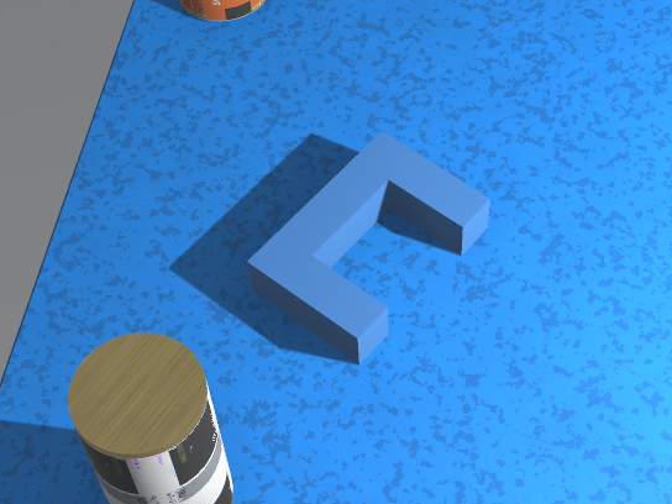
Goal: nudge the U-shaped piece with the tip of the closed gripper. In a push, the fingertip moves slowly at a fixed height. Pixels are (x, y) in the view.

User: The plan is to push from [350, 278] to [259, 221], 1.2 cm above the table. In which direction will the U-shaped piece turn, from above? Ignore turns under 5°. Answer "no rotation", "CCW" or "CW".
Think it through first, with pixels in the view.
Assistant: In the view, it goes mostly left.
The center of mass is at [360, 237].
The push's line passes below the center of mass.
Pushing left, below the center of mass, turns it clockwise.
Answer: CW
